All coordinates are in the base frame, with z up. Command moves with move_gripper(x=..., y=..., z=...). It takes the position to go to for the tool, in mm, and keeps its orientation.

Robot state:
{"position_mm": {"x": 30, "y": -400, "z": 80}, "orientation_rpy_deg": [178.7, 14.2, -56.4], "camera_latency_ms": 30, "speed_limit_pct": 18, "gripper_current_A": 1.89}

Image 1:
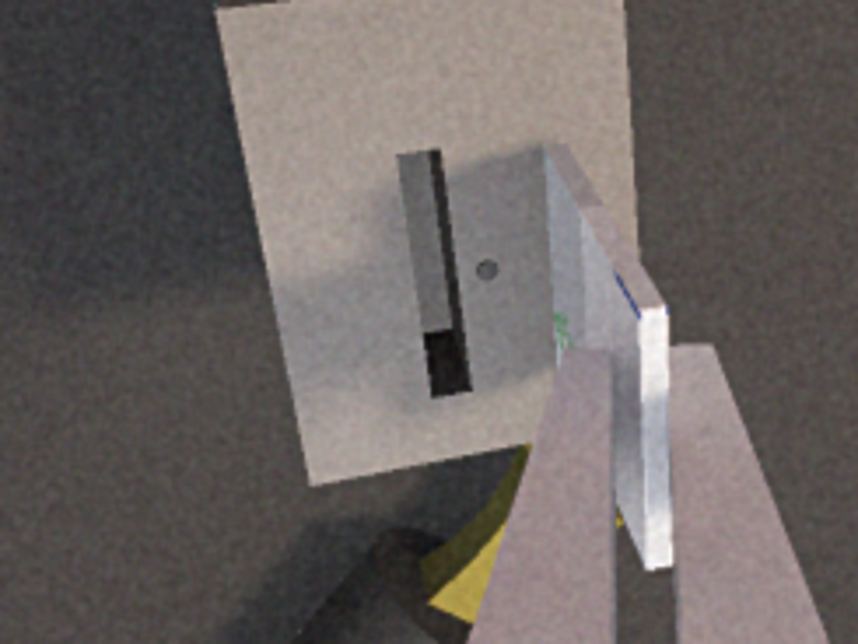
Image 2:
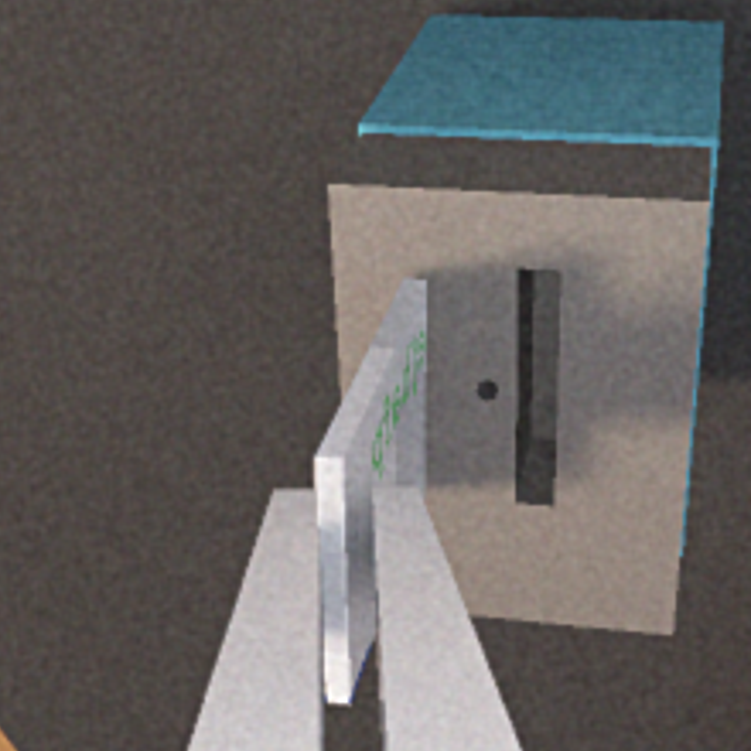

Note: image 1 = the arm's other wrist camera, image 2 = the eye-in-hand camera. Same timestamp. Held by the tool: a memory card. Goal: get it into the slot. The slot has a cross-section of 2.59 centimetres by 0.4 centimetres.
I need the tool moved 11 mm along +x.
move_gripper(x=41, y=-400, z=80)
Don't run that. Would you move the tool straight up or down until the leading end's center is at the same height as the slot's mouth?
move_gripper(x=30, y=-400, z=79)
